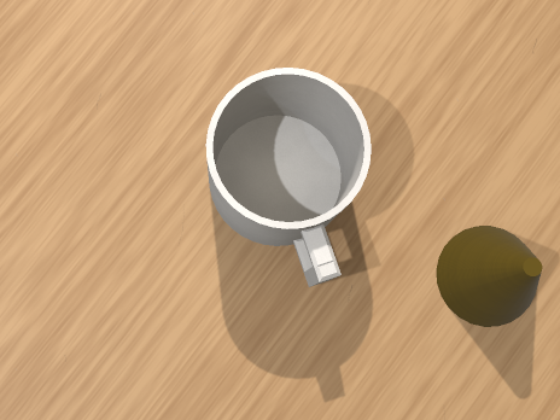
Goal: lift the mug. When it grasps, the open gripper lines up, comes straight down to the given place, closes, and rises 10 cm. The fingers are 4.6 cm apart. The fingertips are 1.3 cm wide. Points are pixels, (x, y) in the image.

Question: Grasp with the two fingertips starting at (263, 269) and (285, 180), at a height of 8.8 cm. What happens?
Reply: The fingers miss it, and close on air.
